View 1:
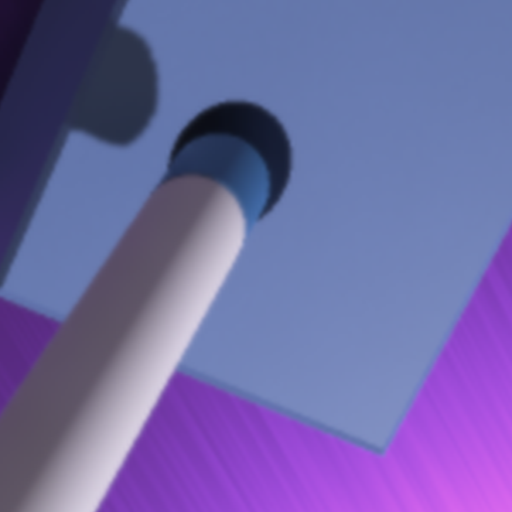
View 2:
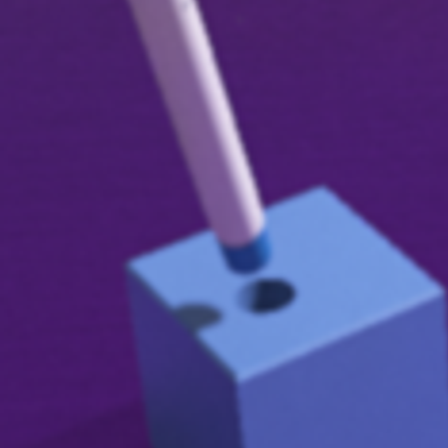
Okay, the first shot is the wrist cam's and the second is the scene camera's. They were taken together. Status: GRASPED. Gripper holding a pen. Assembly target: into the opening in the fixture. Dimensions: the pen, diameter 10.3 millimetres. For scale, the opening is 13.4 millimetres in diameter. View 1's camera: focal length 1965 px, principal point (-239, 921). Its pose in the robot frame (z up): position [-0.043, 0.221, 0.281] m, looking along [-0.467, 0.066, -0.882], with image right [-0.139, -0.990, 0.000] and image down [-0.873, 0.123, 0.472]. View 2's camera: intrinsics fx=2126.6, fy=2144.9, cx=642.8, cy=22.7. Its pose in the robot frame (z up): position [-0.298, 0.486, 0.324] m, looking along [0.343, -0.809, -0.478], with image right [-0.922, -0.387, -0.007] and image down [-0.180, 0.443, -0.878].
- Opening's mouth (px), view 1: (229, 167)
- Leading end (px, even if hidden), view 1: (219, 182)
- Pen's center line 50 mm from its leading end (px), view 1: (94, 384)
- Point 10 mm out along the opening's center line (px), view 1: (249, 180)
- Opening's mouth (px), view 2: (265, 295)
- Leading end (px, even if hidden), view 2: (248, 256)
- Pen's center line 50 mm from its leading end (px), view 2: (203, 123)
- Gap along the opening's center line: 12.2 mm
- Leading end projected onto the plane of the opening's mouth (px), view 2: (254, 304)
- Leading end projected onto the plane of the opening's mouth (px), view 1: (196, 166)
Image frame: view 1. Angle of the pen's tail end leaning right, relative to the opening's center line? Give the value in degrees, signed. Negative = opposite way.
-22
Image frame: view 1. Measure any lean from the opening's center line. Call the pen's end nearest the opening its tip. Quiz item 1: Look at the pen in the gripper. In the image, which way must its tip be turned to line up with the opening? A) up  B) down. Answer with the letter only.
B
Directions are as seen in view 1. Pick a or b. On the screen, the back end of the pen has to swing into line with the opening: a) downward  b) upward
b
